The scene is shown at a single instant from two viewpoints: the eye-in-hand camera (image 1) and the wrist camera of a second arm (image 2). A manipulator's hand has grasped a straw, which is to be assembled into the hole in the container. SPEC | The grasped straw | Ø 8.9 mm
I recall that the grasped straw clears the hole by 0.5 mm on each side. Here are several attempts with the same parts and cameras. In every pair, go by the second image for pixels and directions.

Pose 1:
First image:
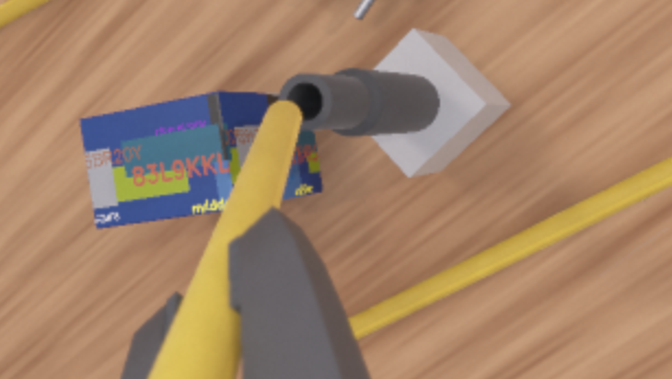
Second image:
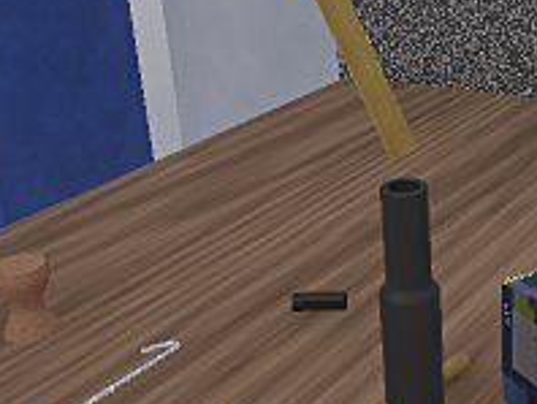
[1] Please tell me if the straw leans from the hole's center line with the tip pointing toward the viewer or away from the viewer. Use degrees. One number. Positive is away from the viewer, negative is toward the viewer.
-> -4
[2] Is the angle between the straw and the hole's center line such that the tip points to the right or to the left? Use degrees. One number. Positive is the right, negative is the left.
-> 21
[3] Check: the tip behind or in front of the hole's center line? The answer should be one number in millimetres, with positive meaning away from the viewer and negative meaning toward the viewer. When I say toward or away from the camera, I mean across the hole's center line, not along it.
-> 4.5
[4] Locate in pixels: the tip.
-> (403, 151)
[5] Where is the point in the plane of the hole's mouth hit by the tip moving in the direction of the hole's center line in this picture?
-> (404, 181)
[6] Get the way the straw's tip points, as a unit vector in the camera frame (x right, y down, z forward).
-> [0.41, 0.87, 0.29]
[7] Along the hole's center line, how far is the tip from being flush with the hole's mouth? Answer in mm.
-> 9.6 mm

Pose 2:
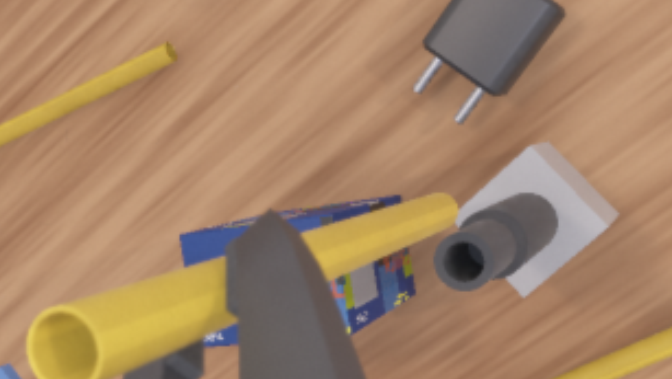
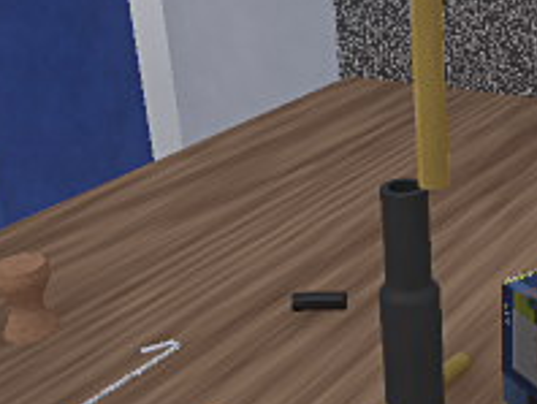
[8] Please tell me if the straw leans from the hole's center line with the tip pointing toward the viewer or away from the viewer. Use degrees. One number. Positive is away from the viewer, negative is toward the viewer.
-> 0
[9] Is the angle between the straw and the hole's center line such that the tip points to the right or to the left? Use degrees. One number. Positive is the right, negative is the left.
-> 0
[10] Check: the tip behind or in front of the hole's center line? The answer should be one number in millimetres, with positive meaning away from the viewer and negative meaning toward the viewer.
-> -10.3
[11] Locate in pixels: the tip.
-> (433, 183)
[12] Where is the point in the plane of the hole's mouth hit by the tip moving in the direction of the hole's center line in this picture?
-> (434, 198)
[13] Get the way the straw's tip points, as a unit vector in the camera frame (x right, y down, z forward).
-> [0.05, 0.92, 0.38]
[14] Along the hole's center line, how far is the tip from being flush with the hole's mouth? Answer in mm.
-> 4.6 mm

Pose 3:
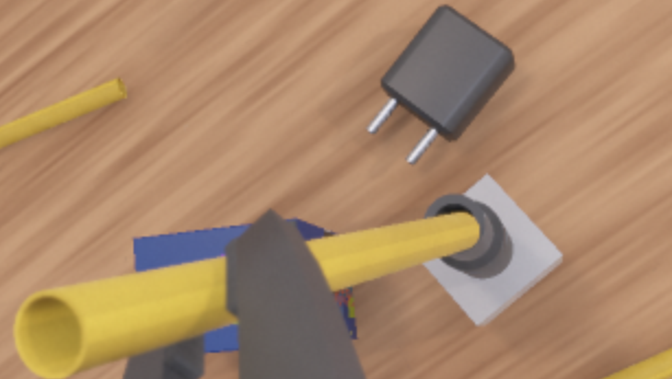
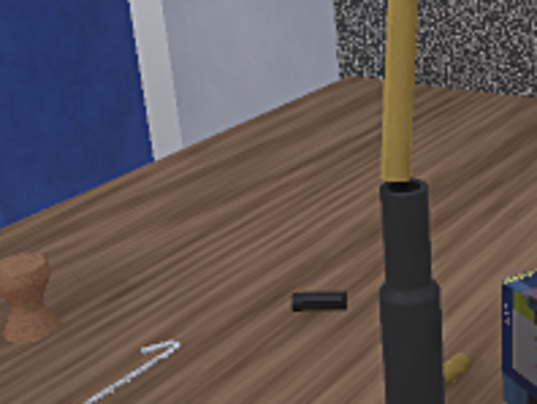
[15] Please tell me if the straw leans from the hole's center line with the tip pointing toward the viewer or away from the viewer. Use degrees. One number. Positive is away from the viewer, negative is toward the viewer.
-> -11
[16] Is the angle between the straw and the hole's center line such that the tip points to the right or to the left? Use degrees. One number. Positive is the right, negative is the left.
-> -6
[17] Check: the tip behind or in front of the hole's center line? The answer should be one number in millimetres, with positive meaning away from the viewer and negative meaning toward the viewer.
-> 1.2
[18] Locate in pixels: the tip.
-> (395, 179)
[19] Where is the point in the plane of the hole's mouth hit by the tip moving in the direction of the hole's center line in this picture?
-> (395, 185)
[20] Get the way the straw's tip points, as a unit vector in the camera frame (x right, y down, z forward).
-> [-0.04, 0.98, 0.19]
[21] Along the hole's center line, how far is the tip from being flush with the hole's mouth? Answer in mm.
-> 2.2 mm

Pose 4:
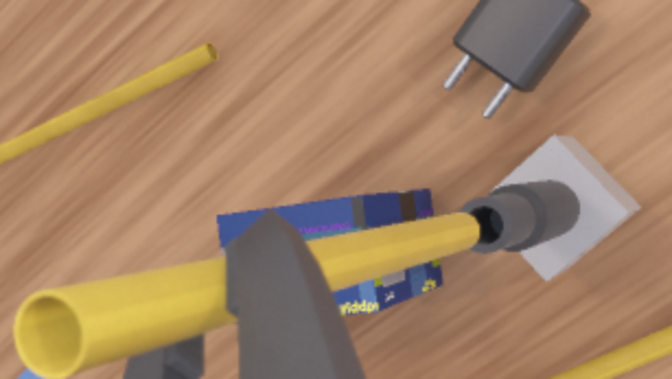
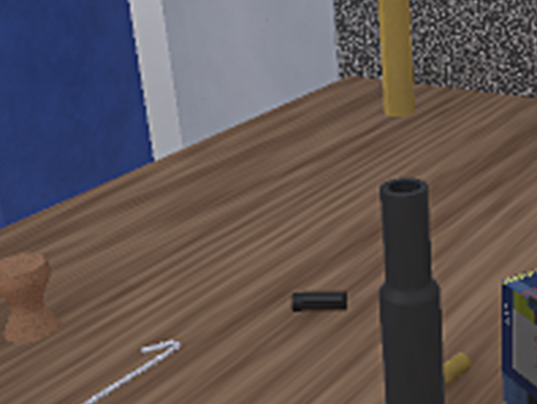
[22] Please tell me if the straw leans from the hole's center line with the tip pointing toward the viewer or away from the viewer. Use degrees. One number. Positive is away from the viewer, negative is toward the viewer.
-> 0
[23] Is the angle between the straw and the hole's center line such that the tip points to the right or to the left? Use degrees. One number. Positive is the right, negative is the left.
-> 0
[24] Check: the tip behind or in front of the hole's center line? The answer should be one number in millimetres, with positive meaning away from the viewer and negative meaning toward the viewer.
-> 0.0
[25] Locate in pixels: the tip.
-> (399, 111)
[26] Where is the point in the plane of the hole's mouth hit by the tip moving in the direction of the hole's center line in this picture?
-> (403, 186)
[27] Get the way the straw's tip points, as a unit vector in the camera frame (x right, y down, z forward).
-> [0.05, 0.93, 0.37]
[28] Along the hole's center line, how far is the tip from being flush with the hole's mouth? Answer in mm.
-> 23.6 mm

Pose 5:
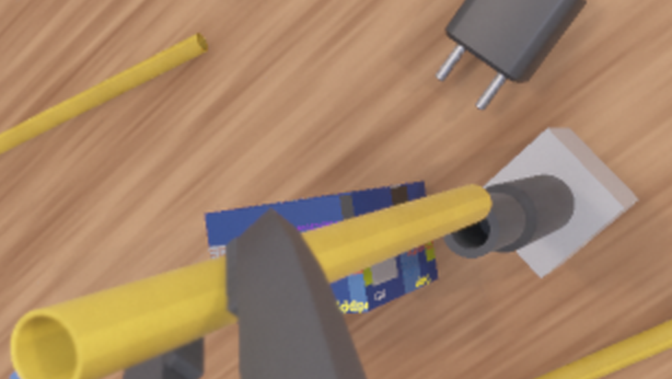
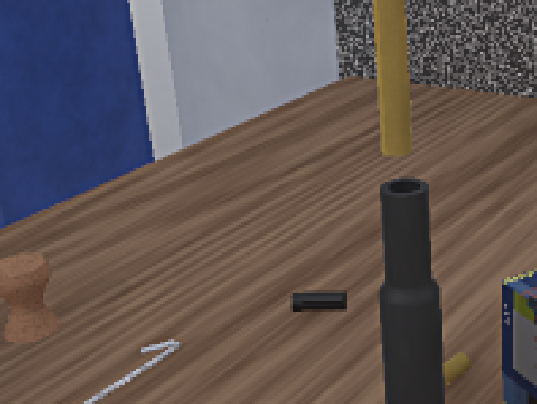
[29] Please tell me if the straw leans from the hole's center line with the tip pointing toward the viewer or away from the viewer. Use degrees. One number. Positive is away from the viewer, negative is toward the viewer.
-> -2
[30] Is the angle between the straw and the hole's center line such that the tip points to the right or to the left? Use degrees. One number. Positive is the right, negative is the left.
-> 0
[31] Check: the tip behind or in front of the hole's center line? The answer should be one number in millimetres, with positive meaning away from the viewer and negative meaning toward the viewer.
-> -8.6
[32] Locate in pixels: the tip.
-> (397, 151)
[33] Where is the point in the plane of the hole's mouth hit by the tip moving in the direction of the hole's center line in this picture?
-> (399, 198)
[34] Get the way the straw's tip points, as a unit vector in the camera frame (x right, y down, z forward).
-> [0.05, 0.94, 0.35]
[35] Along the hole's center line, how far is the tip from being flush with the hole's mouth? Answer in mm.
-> 14.6 mm
